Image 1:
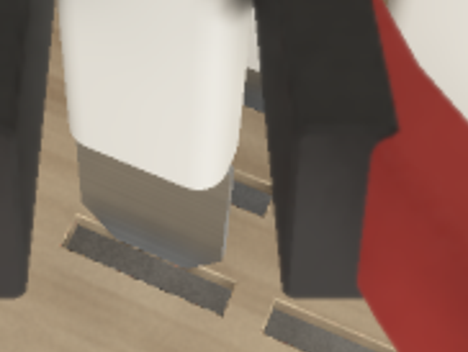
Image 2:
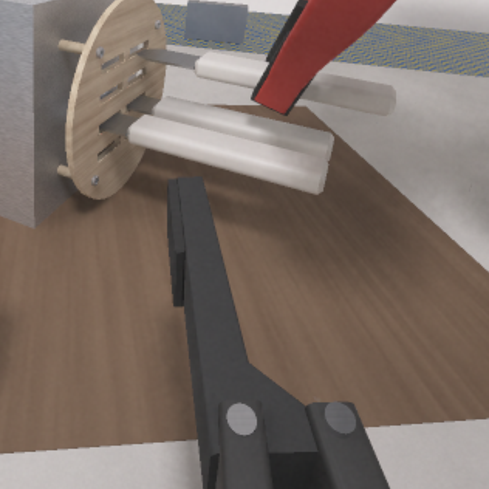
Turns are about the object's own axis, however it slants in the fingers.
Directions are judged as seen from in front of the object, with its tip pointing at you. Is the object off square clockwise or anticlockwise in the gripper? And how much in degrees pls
anticlockwise, 24.0°
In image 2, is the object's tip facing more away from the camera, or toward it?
away
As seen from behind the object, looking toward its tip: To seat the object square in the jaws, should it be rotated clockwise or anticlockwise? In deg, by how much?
anticlockwise, 24.0°
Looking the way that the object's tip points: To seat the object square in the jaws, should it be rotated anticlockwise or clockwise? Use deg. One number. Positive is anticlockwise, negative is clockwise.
+24.0
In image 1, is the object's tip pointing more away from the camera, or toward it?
away
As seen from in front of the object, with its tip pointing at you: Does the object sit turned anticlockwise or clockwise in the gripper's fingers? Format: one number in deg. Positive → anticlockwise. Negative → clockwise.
+24.0
